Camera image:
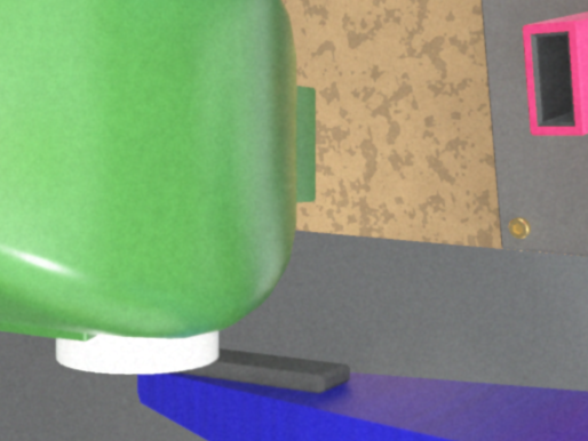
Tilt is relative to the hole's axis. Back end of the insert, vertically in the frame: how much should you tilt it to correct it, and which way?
9°, down
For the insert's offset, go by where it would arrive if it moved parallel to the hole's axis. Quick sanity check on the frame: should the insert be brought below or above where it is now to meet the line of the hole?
Below
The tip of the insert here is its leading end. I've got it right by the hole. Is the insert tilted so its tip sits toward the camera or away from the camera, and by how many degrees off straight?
Tip away from the camera, 14°
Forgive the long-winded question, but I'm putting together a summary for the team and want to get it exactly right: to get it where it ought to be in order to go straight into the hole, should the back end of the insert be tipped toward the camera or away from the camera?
Away
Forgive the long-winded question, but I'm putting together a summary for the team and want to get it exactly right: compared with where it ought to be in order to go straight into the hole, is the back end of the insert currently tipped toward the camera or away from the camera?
Toward
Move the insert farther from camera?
No
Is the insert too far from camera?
Yes
